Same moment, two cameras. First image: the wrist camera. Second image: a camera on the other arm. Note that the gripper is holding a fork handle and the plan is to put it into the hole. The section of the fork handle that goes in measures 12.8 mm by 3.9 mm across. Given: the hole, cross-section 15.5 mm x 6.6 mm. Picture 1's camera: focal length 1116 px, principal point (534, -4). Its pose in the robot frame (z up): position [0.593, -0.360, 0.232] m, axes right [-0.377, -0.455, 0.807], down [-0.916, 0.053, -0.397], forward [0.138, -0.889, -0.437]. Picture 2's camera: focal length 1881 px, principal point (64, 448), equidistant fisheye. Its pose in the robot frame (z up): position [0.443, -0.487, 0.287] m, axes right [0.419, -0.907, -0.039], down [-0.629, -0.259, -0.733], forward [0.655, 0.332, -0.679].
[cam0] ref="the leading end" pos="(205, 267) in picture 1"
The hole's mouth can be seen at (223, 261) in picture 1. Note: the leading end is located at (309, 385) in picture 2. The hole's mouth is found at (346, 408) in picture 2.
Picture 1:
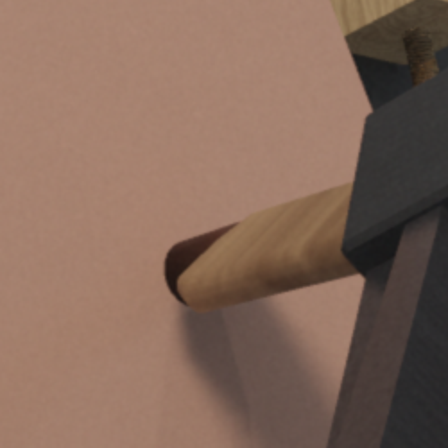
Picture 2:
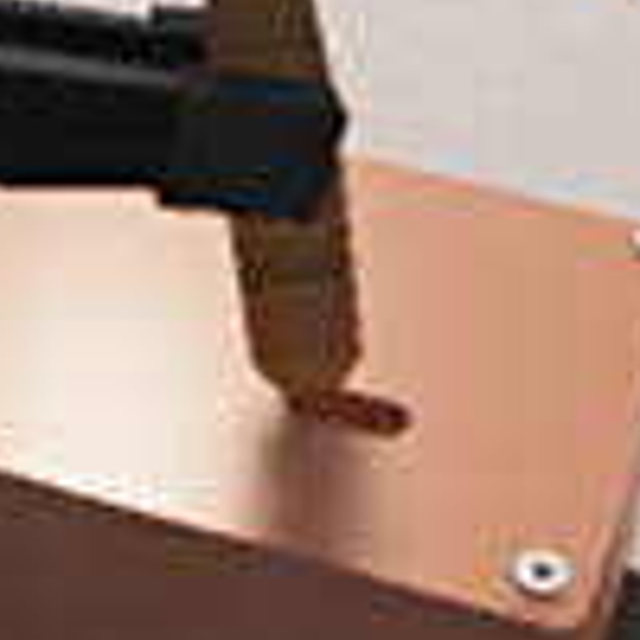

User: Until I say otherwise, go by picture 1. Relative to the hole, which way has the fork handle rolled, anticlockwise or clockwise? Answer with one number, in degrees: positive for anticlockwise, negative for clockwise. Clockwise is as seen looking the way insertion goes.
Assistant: 22

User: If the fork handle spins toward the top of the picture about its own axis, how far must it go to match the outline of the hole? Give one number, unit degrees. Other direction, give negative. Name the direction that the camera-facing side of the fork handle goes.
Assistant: 22

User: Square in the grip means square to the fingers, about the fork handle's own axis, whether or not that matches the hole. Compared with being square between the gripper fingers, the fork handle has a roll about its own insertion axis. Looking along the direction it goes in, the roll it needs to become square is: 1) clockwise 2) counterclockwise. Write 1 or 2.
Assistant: 2

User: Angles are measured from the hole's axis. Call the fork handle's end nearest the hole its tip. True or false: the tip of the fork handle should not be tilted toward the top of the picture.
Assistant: True

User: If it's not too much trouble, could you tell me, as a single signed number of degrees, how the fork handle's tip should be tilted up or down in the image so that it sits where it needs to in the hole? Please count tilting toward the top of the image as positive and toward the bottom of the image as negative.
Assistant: -5°

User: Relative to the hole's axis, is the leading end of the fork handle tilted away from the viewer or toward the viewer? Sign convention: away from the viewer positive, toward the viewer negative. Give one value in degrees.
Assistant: 7

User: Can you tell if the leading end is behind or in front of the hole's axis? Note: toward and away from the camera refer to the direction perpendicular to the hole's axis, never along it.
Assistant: in front

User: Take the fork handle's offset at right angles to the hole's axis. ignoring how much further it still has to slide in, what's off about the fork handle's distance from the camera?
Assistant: it's too close
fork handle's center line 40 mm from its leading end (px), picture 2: (270, 91)
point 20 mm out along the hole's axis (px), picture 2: (357, 266)
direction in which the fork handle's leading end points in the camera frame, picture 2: [0.18, 0.70, 0.69]
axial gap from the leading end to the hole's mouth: 2 mm
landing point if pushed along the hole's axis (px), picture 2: (309, 398)
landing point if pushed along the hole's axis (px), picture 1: (191, 273)
